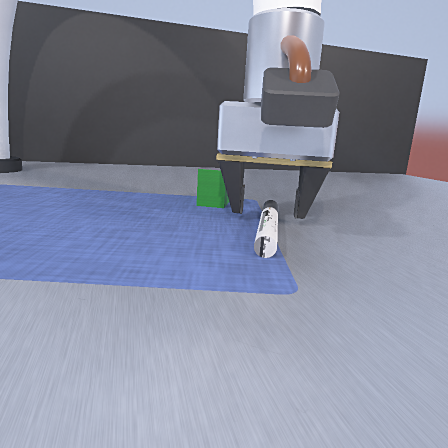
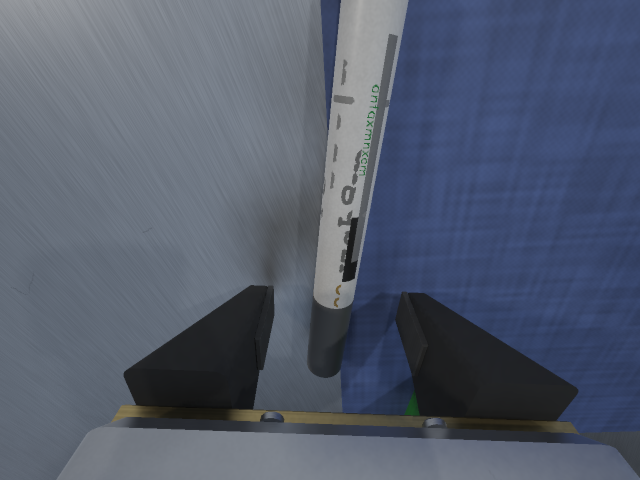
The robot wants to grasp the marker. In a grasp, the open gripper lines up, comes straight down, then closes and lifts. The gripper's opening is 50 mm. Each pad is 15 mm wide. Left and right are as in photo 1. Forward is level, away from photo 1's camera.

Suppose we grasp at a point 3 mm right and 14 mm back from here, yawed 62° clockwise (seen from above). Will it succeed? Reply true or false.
false
